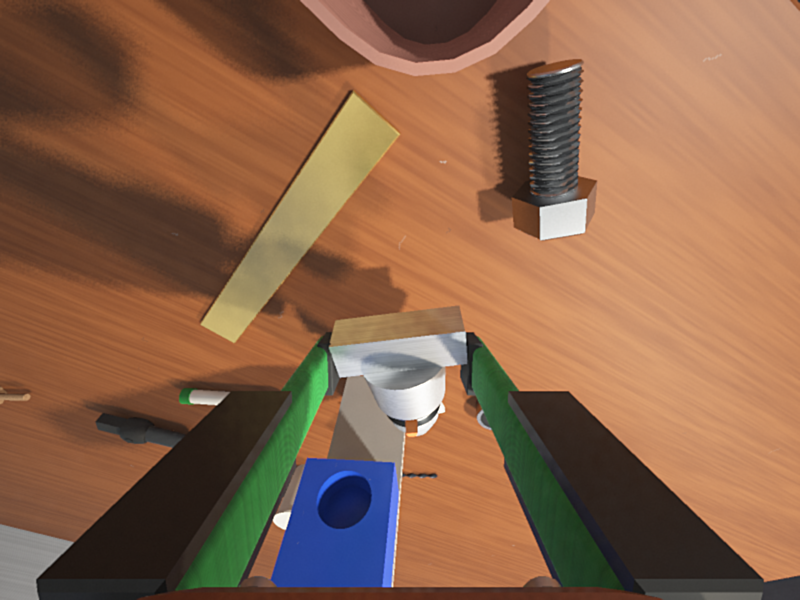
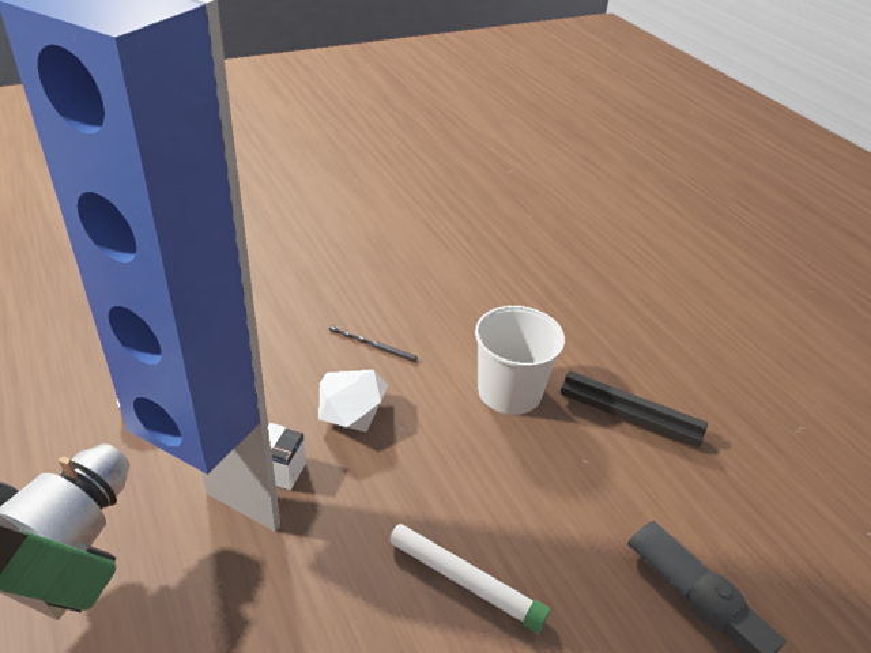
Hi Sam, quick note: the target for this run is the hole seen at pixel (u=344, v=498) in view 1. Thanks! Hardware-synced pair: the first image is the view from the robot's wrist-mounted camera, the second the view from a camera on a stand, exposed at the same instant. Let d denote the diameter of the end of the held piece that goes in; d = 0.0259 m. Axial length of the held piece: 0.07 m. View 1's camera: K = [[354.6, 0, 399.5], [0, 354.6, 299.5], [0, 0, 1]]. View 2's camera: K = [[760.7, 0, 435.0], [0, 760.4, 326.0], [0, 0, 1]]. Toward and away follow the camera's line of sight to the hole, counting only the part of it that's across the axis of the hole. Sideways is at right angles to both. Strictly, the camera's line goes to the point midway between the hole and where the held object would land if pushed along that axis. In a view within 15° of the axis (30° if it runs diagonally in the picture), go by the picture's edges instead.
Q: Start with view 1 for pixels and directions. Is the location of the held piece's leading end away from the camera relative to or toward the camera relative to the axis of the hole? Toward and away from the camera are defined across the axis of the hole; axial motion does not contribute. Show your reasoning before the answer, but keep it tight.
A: View 1: tip at (416, 422), hole at (344, 498)
View 2: tip at (115, 456), hole at (157, 422)
Let g be the gap along the axis, d the offset away from view 1's camera, and s the offset to the right in view 1
s ≈ 42.7 mm
In view 1 it looks 17.3 mm out along the axis: 0.43 g + 0.87 d - 0.23 s = 17.3
In view 2 it looks 23.8 mm out along the axis: 0.91 g + 0.23 d + 0.33 s = 23.8
Solving: g = 3.2 mm, d = 29.6 mm
Answer: away
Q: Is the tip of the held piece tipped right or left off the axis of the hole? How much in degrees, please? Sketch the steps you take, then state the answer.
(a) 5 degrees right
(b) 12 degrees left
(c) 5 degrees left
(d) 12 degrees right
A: Tip at (416, 422)
50 mm back along its center line: (402, 357)
If it were straight, that would be at (413, 361)
The difference has a component of 9.1 px left
At about 2.12 px/mm, that's 9.1 / 2.12 = 4.3 mm
Its tail end leans asin(4.3 / 50) = 5° that way, so its tip points right
Answer: a
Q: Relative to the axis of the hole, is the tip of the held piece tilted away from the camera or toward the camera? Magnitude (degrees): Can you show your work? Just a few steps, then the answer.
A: Tip at (416, 422)
50 mm back along its center line: (402, 357)
If it were straight, that would be at (413, 361)
The difference has a component of 5.5 px away from the camera
At about 1.61 px/mm, that's 5.5 / 1.61 = 3.4 mm
Its tail end leans asin(3.4 / 50) = 4° that way, so its tip points toward the camera
Answer: toward, 4 degrees
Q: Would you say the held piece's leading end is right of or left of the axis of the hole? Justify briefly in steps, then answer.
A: Tip at (416, 422), hole at (344, 498)
Gap along the axis ≈ 3.0 mm
Pushed straight in, it lands at (416, 425)
Its miss has a component of 83.2 px right
Scale that way ≈ 1.95 px/mm
Offset = 83.2 / 1.95 = 42.7 mm
Answer: right
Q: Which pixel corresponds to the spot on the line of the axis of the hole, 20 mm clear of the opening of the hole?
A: (337, 478)
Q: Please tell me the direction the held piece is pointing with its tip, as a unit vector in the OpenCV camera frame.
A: [0.16, 0.81, 0.57]
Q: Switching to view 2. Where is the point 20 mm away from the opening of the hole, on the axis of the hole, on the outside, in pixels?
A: (120, 453)
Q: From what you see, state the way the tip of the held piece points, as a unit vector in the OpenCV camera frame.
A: [0.40, -0.61, 0.69]
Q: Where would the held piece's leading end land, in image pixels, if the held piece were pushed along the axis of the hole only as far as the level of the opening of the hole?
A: (120, 452)
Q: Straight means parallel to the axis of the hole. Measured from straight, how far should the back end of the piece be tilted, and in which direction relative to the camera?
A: 2°, away from the camera
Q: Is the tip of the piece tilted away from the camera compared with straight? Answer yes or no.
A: yes
